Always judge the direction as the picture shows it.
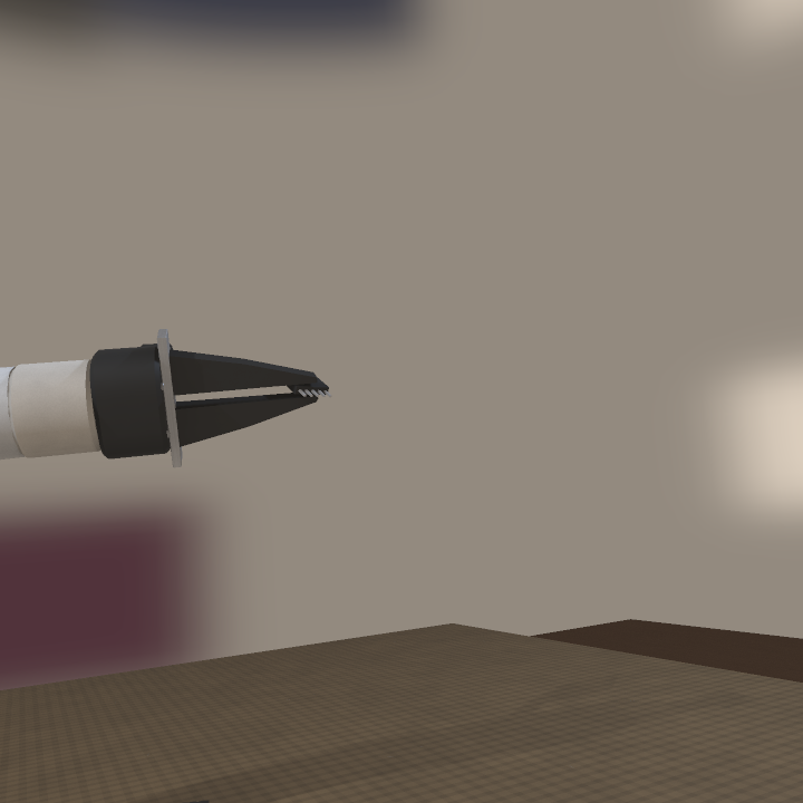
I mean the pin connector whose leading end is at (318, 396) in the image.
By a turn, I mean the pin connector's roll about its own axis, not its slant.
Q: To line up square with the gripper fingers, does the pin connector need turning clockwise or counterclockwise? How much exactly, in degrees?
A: 13 degrees counterclockwise
